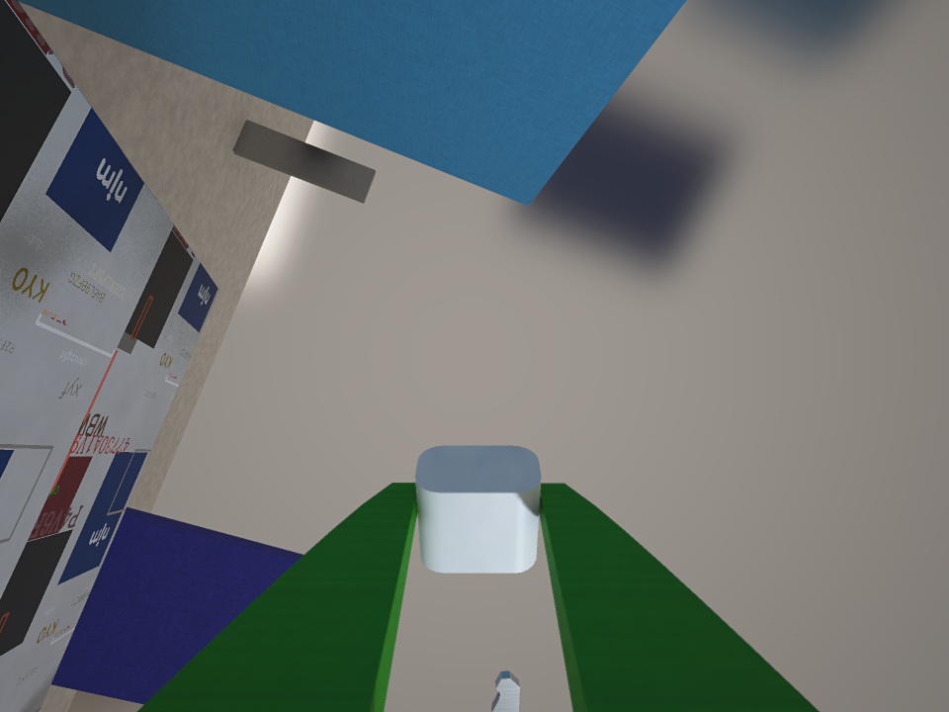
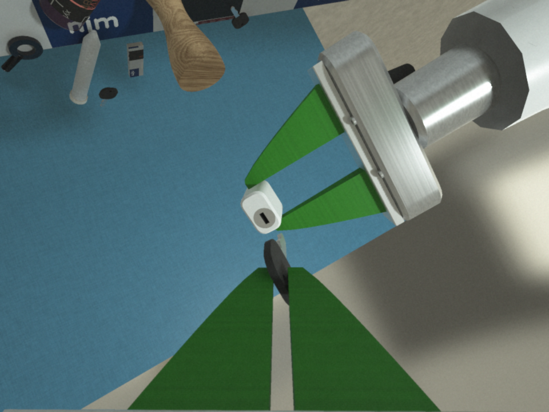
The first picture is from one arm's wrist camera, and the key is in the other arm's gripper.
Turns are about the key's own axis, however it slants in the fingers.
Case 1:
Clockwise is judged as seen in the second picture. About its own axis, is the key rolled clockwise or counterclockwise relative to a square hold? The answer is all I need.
counterclockwise
